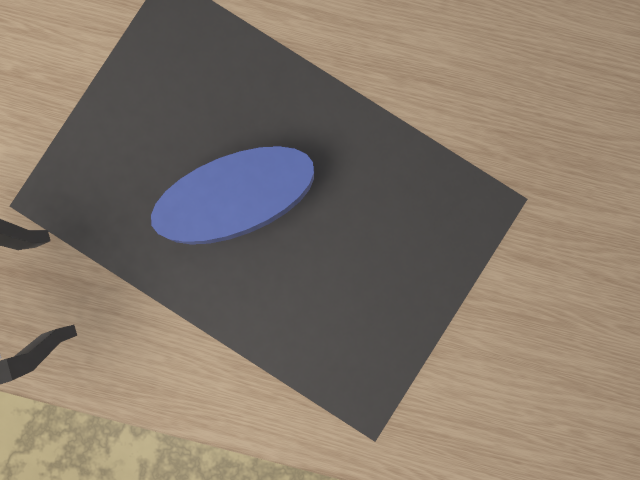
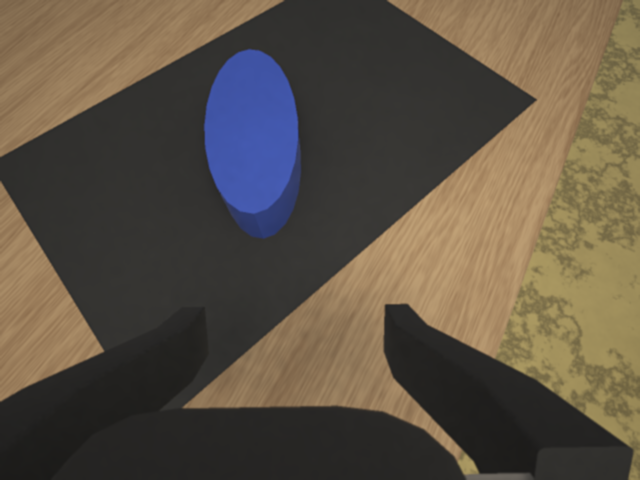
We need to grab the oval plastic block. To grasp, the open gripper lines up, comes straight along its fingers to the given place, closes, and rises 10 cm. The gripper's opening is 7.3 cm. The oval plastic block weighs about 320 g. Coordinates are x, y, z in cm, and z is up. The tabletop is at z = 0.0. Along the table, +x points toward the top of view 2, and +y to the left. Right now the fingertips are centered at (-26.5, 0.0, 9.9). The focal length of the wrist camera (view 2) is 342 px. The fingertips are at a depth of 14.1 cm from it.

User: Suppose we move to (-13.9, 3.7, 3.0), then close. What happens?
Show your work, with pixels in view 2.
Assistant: Open fingertips: (207, 172) and (305, 171)
Their height above the table: 3.0 cm
Way in: clear.
The fingers overlap it by 2.1 cm from their tips.
Width at the pads: 6.4 cm
Once gripped, the pads press on it about 10° from head-on.
Weight: about 320 g
Center of mass: (256, 139)
The pads can hold that.
Answer: It's held firmly, and lifts cleanly.
